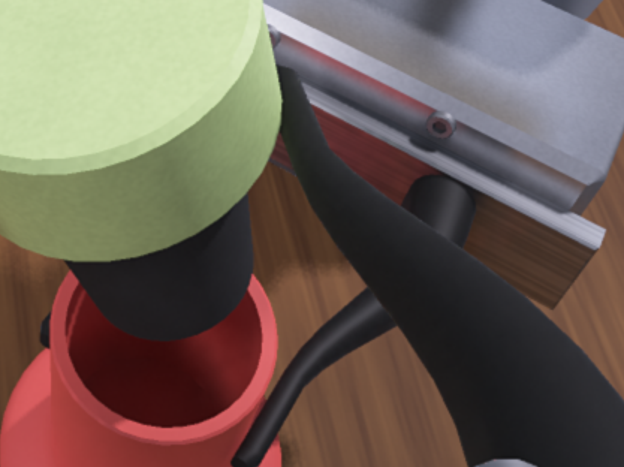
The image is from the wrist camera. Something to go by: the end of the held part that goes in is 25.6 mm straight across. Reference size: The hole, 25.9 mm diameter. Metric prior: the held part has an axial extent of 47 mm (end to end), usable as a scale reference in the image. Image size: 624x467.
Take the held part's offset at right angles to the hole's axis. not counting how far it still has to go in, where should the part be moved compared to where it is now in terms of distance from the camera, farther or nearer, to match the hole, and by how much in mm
nearer, 4.9 mm
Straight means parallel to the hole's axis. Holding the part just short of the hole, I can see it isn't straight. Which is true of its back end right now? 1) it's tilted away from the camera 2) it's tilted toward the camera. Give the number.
1
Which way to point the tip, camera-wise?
Away from the camera.
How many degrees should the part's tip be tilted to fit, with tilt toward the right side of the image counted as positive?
-17°
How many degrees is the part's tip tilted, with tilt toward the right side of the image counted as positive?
17°
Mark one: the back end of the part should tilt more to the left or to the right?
right
